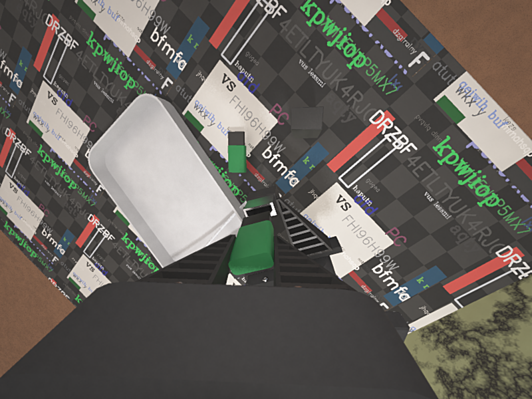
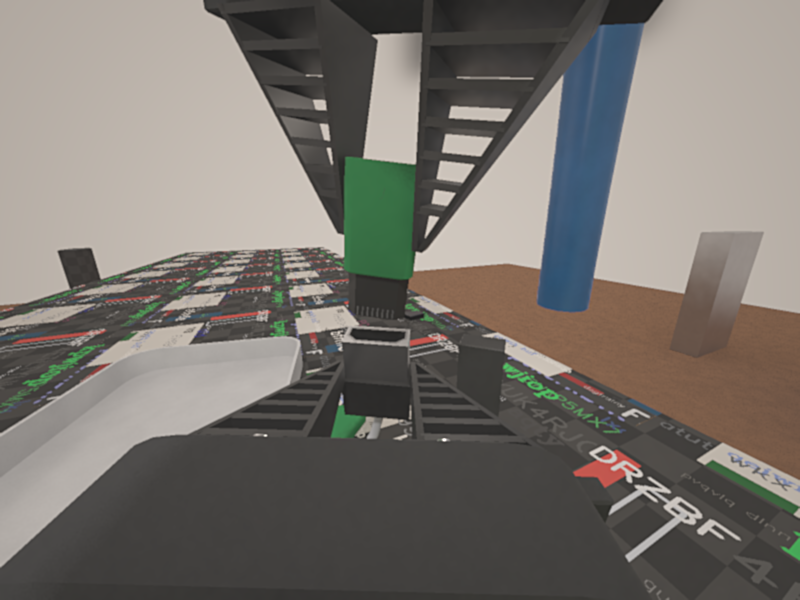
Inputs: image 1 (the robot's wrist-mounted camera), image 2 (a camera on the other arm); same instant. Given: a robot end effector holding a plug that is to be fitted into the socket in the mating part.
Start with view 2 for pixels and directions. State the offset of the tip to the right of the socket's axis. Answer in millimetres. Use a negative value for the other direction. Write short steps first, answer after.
Tip at [376, 313], socket at [377, 335]
Gap along the axis ≈ 10.0 mm
Pushed straight in, it lands at [377, 335]
Its miss has a component of 0.0 px left
Scale that way ≈ 2.6 px/mm
Offset = 0.0 / 2.6 = 0.0 mm
Final answer: 0.0
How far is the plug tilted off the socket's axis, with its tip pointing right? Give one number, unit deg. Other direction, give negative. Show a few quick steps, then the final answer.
Tip at [376, 313]
50 mm back along its center line: [386, 163]
If it were straight, that would be at [371, 162]
The difference has a component of 15.4 px right
At about 3.5 px/mm, that's 15.4 / 3.5 = 4.4 mm
Its back end leans asin(4.4 / 50) = 5° that way, so its tip points left
Final answer: -5
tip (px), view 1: [257, 218]
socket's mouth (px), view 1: [259, 212]
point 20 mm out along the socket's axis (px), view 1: [255, 224]
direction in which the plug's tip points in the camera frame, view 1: [0.03, -0.36, 0.93]
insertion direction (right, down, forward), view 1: [0.11, -0.39, 0.92]
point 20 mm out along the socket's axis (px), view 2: [375, 288]
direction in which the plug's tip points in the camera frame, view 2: [-0.10, 0.88, 0.46]
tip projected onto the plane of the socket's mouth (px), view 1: [259, 212]
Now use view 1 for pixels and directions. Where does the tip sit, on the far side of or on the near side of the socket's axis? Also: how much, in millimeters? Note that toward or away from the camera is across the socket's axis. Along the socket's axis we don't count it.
far side, 0.1 mm
